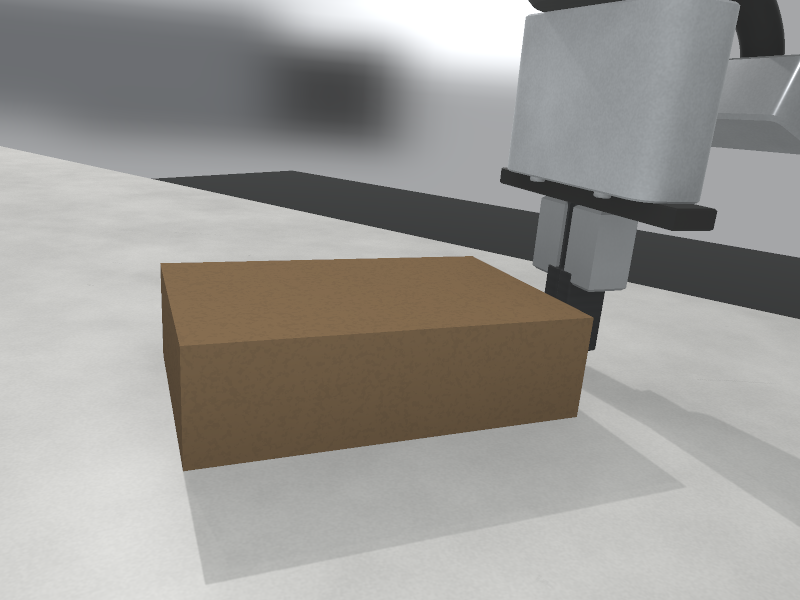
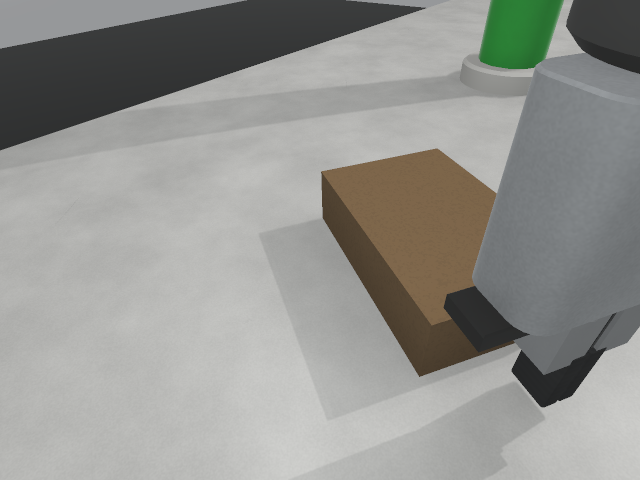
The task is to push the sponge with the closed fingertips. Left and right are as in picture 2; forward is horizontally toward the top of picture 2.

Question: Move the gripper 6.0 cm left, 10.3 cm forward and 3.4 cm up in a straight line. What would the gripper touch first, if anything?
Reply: The sponge
